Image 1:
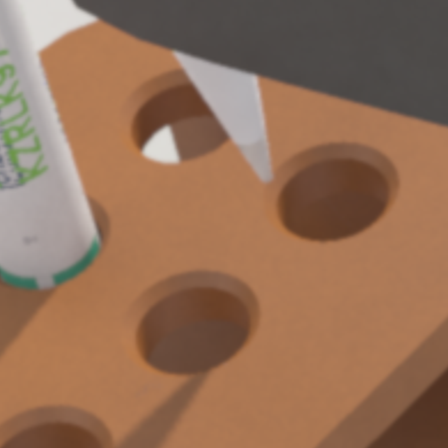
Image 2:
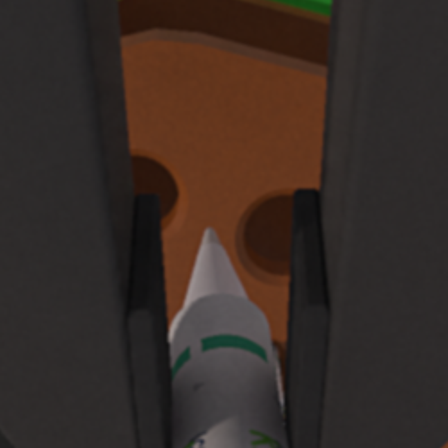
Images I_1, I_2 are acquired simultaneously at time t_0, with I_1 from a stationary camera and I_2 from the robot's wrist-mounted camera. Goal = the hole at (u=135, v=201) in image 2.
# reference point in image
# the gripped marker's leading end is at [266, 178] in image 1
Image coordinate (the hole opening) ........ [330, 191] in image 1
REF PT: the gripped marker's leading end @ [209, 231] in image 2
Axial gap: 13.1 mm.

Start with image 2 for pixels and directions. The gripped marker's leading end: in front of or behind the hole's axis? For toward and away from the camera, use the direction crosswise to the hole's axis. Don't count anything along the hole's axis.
In front
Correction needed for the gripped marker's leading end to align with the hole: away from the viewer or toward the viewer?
Away
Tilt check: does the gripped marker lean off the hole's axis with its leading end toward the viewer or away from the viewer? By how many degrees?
Toward, 4.7°
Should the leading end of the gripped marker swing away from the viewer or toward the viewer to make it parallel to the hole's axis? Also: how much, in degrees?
Away, 4.7°
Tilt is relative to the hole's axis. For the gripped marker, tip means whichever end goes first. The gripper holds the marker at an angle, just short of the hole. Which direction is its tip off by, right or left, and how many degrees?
Left, 2.6 degrees
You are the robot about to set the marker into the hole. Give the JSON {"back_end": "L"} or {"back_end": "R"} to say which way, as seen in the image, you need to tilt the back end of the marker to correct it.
{"back_end": "L"}
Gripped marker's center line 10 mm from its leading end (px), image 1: [240, 113]
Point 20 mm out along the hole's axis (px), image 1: [299, 62]
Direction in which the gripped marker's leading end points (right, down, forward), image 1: [0.27, 0.60, 0.75]
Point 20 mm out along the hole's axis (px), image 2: [127, 253]
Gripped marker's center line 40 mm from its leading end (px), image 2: [224, 394]
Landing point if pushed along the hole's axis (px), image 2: [209, 198]
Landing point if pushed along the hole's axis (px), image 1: [288, 260]
